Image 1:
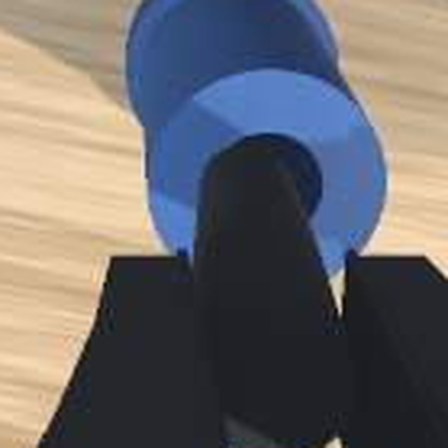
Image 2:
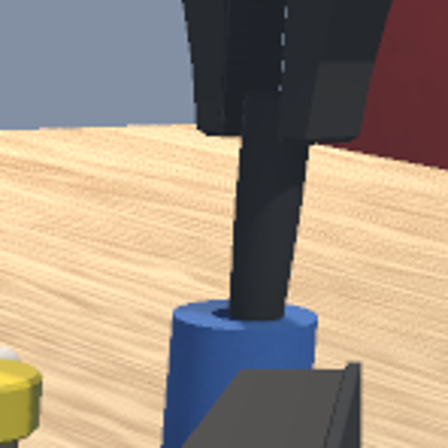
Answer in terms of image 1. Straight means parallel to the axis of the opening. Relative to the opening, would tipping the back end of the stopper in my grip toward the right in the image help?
Yes

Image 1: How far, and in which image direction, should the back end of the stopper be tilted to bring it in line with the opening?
2.4° to the right

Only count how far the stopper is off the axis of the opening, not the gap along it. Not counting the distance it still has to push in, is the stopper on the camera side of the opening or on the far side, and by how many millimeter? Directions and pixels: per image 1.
On the camera side, 1 mm.

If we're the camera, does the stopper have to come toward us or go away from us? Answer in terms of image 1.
away from us

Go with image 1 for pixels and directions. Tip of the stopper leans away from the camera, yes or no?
Yes

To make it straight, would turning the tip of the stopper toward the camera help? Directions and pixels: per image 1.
Yes

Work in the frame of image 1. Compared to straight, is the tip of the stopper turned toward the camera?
No

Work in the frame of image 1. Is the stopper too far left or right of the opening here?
left

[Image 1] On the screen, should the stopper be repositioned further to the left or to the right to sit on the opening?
It should be repositioned further to the right.
